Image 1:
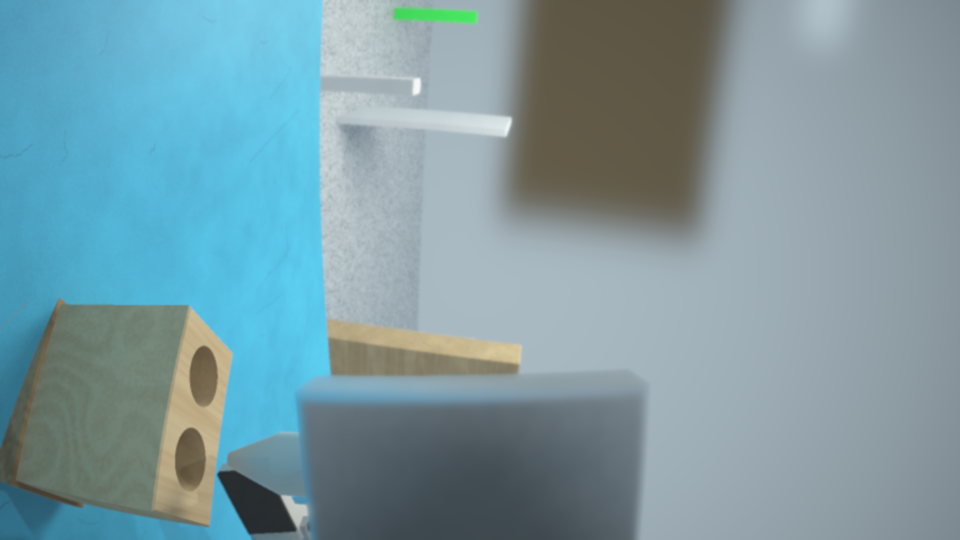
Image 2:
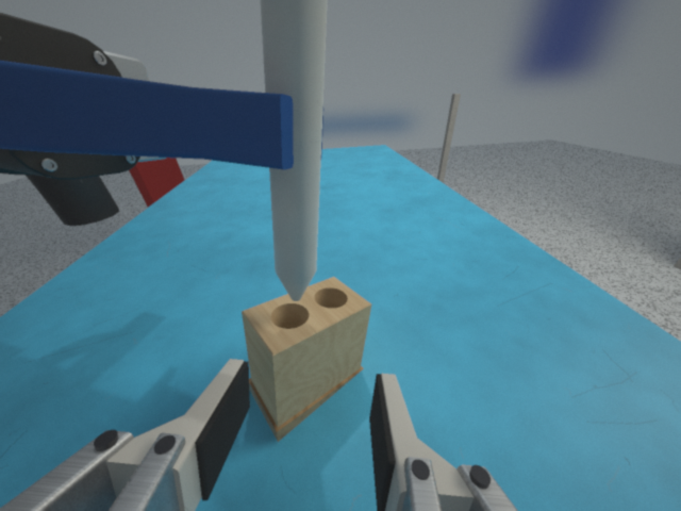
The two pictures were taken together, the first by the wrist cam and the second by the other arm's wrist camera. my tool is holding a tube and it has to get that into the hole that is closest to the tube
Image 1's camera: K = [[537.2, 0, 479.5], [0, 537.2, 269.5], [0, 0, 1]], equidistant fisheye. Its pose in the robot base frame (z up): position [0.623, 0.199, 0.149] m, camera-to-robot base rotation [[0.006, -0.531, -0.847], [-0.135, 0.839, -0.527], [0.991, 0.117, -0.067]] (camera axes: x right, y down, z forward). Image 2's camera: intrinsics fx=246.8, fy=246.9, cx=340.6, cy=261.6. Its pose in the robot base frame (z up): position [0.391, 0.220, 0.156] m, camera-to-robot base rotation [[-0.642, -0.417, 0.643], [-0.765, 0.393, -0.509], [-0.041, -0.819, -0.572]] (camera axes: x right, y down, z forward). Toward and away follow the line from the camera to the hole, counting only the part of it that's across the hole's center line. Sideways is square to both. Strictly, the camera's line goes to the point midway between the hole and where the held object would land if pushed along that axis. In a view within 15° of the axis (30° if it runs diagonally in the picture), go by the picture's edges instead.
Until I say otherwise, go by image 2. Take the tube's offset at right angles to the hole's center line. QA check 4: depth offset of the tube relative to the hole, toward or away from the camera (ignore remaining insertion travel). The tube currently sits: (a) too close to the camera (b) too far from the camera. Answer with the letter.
a

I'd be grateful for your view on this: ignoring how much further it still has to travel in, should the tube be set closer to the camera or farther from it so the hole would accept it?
farther
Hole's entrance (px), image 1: (191, 459)
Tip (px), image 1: (230, 459)
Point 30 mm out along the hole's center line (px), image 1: (282, 467)
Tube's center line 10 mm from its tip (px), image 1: (260, 461)
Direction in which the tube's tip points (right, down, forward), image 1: [-1.00, 0.02, -0.02]
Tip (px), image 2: (296, 298)
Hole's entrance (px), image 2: (290, 315)
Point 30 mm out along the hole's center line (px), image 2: (289, 264)
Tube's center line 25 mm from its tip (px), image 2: (295, 252)
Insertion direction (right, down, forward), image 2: [-0.08, 0.87, 0.48]
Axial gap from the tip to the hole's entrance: 12 mm
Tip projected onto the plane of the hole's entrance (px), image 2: (296, 317)
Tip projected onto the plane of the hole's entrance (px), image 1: (196, 456)

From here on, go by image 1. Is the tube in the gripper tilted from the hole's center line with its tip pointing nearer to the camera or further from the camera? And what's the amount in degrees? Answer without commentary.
0.0°
